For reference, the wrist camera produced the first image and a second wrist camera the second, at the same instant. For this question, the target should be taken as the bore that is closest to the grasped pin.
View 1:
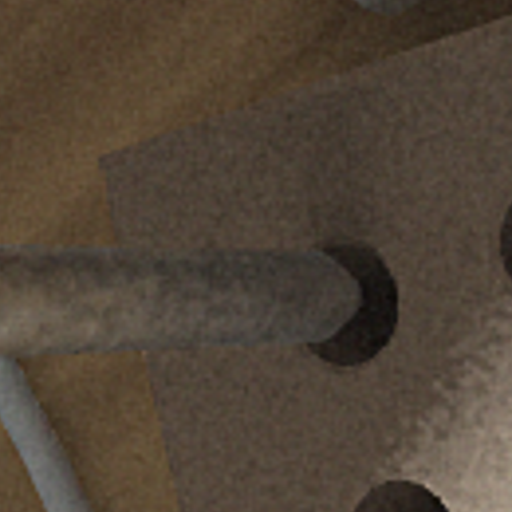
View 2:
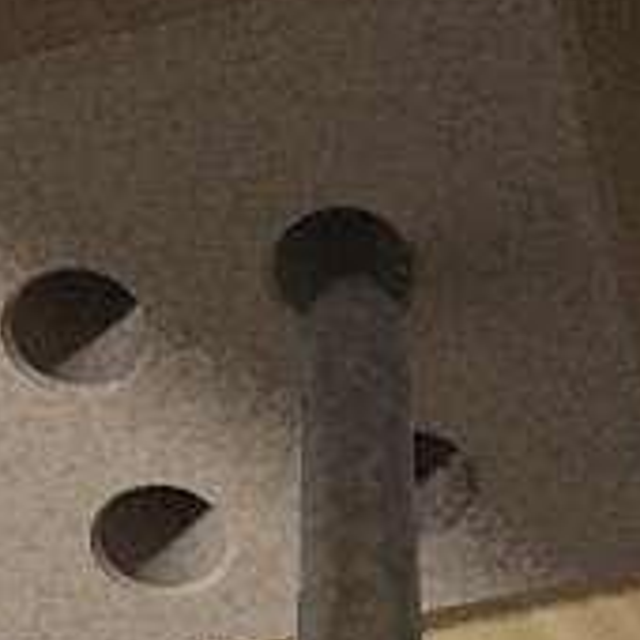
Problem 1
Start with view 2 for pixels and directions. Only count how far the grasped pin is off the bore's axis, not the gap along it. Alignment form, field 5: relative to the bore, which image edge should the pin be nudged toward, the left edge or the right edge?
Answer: Left edge

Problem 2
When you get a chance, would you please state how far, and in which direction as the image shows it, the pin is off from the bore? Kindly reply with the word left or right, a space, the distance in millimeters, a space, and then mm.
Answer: right 1 mm

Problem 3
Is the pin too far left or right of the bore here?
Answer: right

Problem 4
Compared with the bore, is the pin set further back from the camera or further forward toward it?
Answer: Further back

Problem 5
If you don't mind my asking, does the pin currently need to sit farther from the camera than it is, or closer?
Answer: closer
